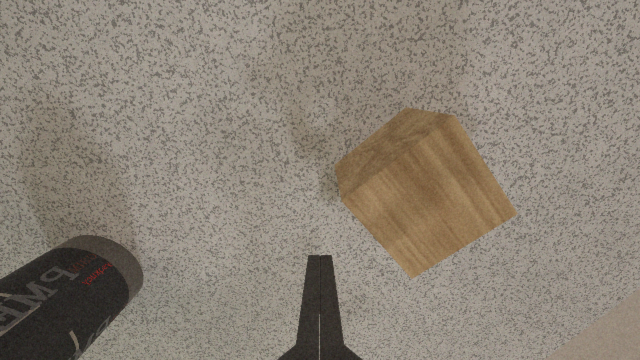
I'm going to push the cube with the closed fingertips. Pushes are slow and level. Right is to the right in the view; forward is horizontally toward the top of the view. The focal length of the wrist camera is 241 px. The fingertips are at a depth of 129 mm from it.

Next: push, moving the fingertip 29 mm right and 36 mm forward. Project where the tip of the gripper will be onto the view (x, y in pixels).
(379, 202)

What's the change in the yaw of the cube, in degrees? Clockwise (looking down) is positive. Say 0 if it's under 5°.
15

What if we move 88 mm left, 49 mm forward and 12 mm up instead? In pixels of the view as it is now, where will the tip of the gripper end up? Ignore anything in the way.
(110, 185)
